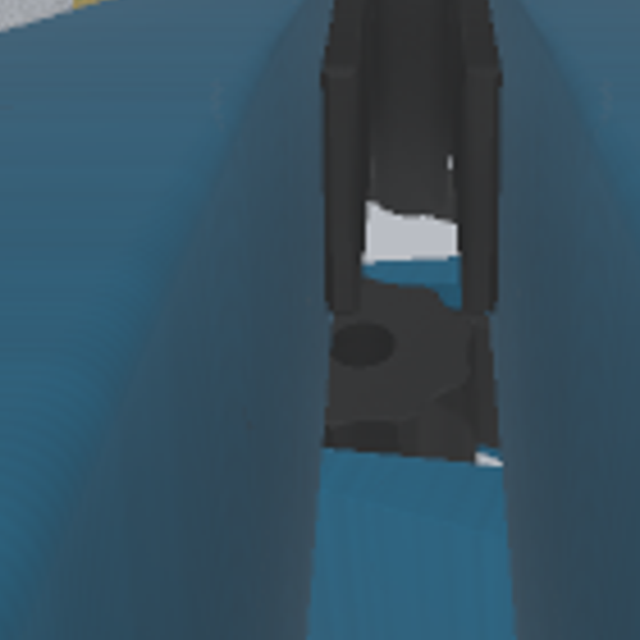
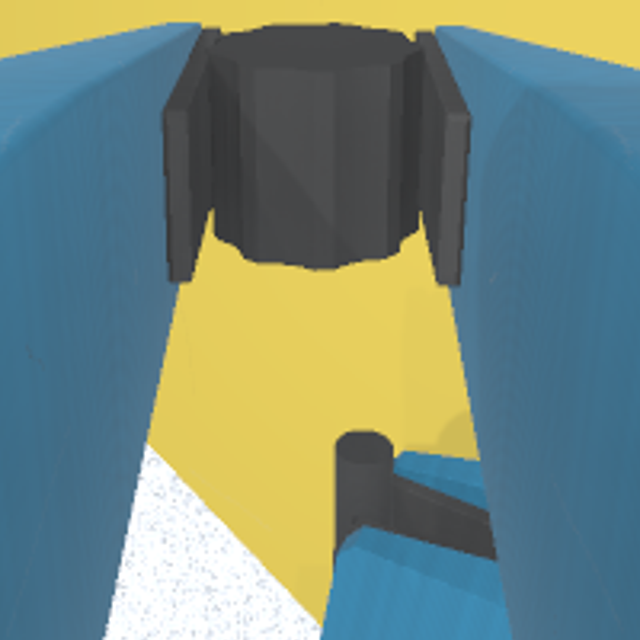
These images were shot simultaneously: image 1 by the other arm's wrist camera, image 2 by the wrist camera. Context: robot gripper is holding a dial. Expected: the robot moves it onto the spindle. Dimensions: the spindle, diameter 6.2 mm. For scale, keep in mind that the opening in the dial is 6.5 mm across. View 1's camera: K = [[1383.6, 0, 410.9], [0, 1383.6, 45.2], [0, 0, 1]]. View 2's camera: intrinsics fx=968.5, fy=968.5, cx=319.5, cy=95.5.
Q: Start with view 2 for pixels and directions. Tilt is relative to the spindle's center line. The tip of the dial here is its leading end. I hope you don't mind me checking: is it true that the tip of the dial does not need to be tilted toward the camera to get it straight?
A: No

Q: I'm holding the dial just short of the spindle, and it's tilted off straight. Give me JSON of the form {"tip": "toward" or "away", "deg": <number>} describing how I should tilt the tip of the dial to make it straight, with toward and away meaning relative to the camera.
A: {"tip": "toward", "deg": 2}

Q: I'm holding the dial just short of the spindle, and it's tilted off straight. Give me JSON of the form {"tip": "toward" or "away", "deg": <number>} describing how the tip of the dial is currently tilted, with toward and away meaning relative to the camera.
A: {"tip": "away", "deg": 2}

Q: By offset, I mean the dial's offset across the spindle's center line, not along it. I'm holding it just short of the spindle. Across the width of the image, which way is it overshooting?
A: To the left.

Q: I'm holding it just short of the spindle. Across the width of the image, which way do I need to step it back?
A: To the right.

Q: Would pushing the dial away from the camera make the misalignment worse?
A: Yes

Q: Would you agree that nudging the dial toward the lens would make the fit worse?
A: No
